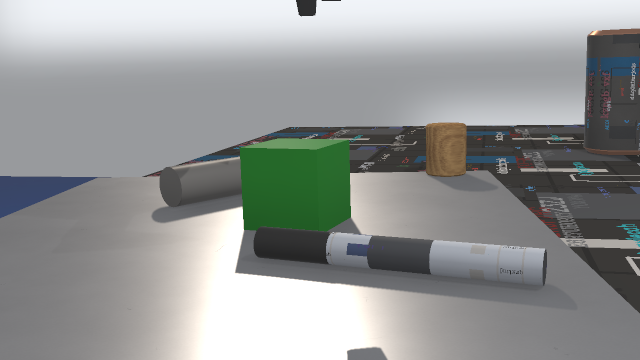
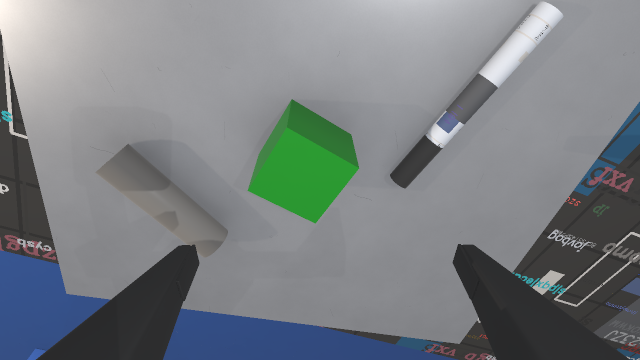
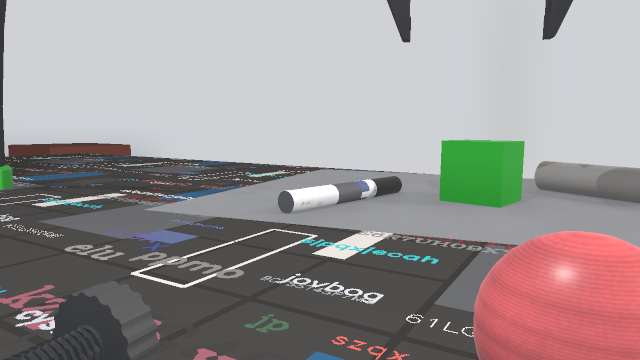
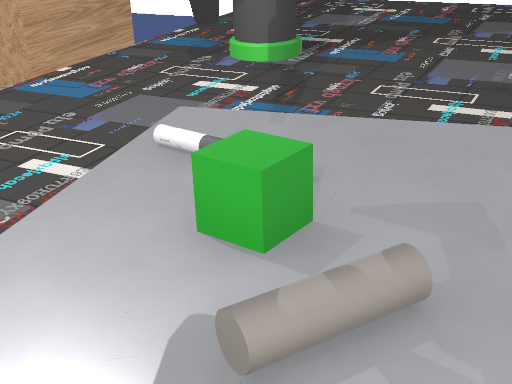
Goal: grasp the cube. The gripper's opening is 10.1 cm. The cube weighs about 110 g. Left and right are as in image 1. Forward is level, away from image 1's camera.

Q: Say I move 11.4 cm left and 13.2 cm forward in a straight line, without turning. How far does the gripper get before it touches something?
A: All the way
